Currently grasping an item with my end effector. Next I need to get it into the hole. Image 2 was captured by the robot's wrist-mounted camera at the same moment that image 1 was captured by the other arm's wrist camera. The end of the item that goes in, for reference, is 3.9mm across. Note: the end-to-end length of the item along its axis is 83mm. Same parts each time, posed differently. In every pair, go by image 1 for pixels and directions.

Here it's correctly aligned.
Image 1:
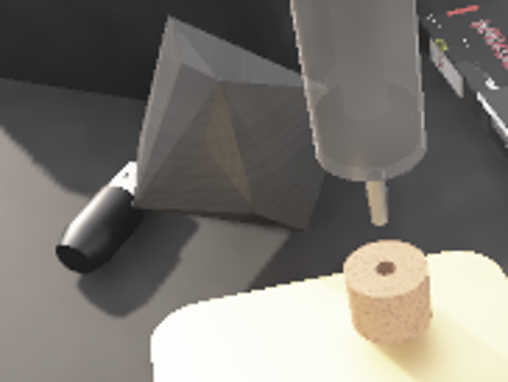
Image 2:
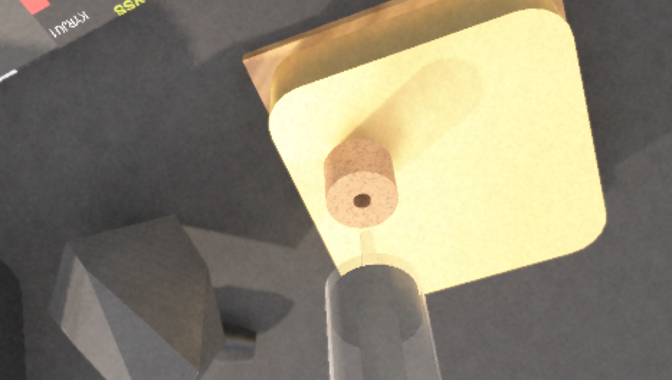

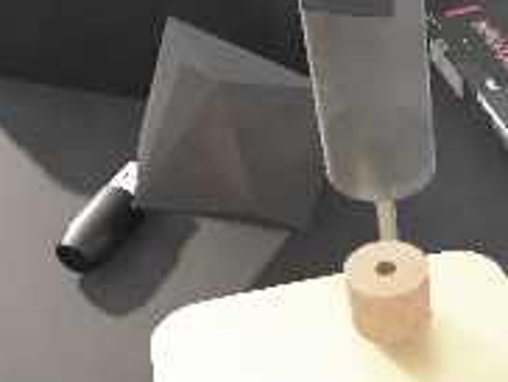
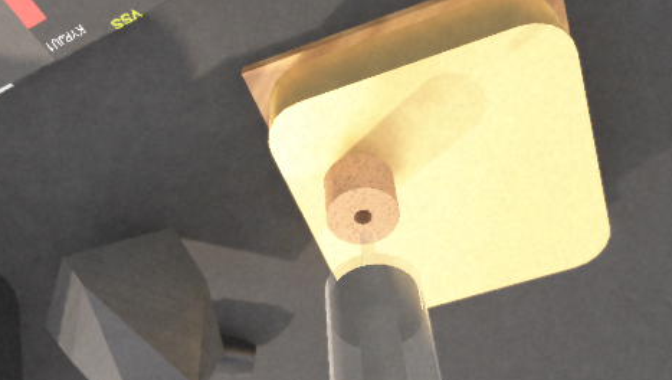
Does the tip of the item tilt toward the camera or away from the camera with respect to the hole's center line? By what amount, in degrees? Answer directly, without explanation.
0 degrees
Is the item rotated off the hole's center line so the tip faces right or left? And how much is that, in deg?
0 degrees
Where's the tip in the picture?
(389, 237)
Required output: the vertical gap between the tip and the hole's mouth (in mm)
7.8 mm

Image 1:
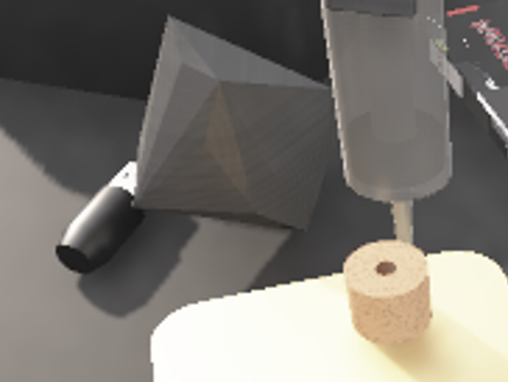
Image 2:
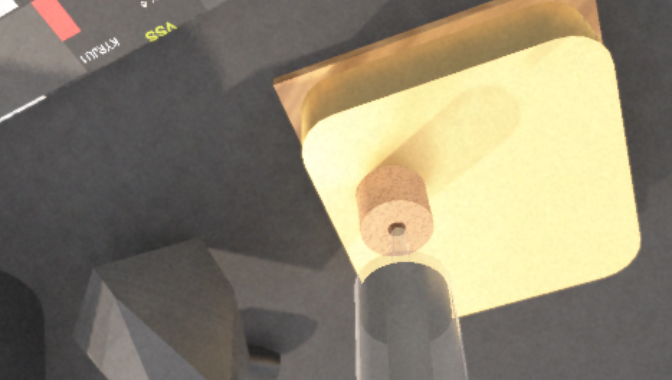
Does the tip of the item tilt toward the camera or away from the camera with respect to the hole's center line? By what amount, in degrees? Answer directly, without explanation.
toward, 3 degrees
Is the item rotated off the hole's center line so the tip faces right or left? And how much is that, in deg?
0 degrees
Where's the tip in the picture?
(405, 243)
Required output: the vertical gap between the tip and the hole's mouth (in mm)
6.0 mm
